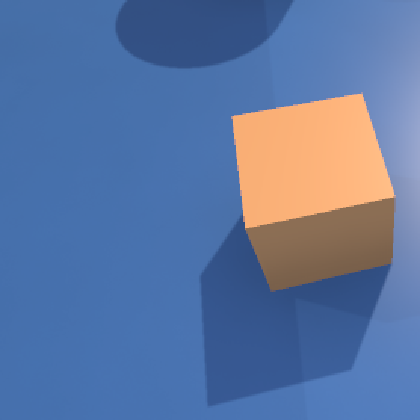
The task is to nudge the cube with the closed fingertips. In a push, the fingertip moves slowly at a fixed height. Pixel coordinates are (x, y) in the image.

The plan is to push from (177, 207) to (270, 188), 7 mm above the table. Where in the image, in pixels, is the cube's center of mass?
(316, 193)

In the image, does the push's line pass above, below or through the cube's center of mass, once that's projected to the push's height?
Above it

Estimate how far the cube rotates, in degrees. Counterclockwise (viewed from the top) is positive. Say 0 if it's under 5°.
-16
